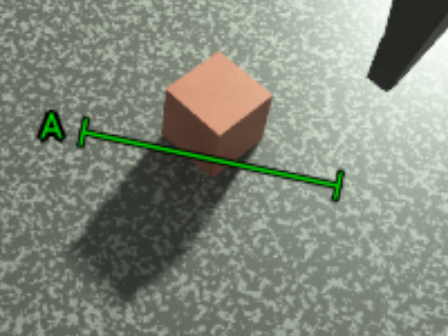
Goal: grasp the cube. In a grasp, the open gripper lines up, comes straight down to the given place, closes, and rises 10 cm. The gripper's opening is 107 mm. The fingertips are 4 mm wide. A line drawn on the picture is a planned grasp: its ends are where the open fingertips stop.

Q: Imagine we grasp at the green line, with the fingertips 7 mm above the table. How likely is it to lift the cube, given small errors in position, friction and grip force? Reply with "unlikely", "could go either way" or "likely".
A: unlikely
